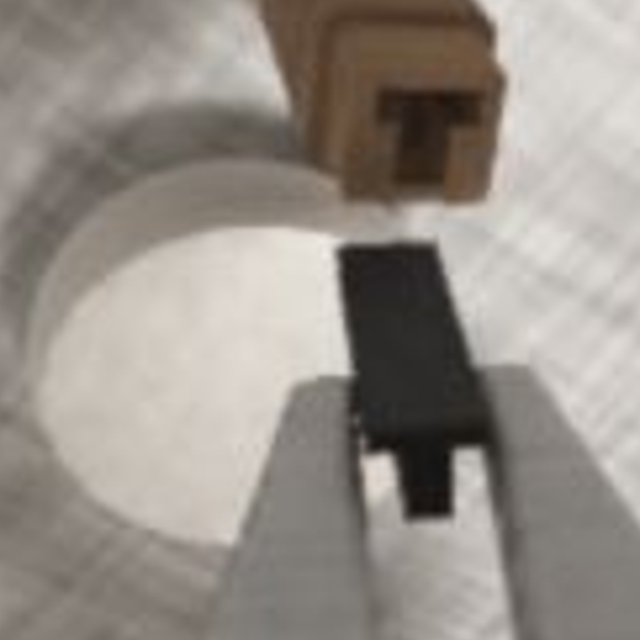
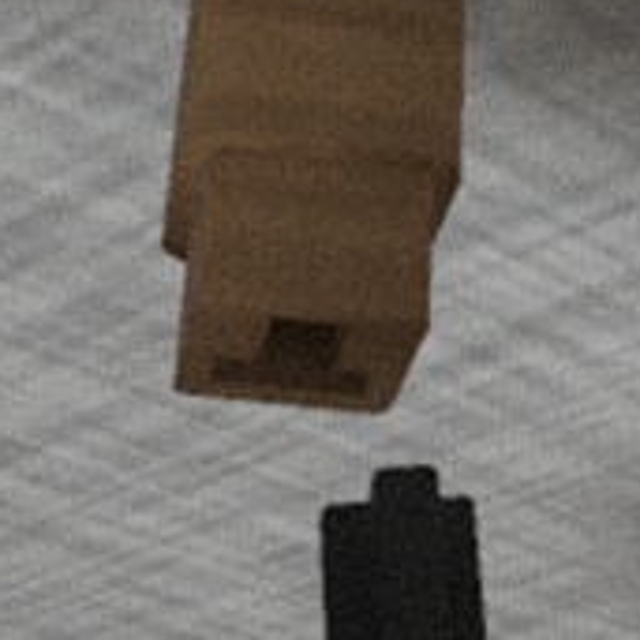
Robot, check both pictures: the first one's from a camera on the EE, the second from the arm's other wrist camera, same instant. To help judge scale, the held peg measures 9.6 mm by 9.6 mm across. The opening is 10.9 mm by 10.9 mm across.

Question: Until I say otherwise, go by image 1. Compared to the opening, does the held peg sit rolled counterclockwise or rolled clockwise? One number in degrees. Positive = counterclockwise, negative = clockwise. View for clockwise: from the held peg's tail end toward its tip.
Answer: 7.9
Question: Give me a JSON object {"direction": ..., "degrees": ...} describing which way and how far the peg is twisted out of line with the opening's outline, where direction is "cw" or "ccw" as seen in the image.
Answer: {"direction": "ccw", "degrees": 7.9}
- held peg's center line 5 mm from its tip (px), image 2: (405, 572)
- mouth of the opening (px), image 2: (298, 358)
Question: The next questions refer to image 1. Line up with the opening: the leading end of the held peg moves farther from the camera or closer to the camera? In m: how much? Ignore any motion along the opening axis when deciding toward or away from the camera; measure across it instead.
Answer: 0.0062 m closer
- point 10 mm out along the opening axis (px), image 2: (288, 503)
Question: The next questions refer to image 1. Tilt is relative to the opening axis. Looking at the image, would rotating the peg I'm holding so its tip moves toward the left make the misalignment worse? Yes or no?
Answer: No
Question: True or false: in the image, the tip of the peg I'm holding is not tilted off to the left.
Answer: True
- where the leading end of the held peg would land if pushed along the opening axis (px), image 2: (405, 301)
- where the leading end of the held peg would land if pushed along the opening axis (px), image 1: (361, 221)
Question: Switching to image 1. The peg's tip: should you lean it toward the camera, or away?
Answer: toward
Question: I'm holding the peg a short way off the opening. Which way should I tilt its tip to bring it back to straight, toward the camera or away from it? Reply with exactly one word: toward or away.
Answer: toward
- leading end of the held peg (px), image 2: (399, 487)
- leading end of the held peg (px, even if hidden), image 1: (385, 283)
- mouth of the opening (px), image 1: (425, 138)
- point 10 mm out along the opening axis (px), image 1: (449, 184)
